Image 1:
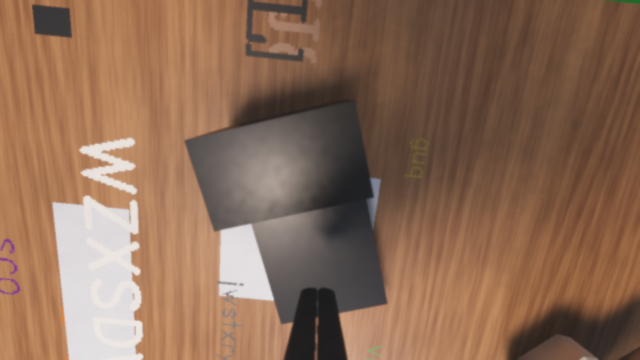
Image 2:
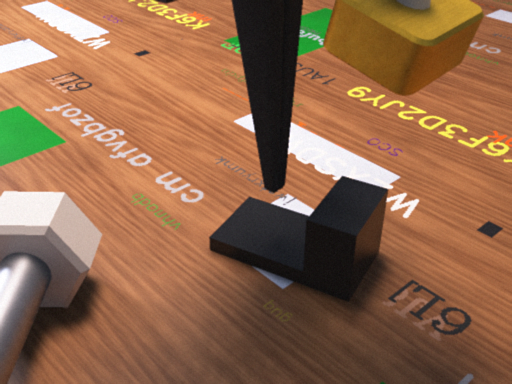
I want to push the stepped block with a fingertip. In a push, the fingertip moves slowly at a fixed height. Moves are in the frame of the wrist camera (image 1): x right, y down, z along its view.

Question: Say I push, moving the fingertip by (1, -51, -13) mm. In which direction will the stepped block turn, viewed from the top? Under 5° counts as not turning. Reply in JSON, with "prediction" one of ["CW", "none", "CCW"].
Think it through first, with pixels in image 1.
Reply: The push goes from (317, 295) to (322, 118).
In image 1, it goes mostly up.
The center of mass is at (300, 189). Projected to the push's height, it's at (294, 211).
The push's line passes right of the center of mass.
Pushing up, right of the center of mass, turns it counterclockwise.
Answer: {"prediction": "CCW"}

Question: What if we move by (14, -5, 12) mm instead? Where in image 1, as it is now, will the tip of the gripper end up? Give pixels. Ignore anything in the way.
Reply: (359, 266)

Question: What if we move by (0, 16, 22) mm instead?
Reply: (318, 317)
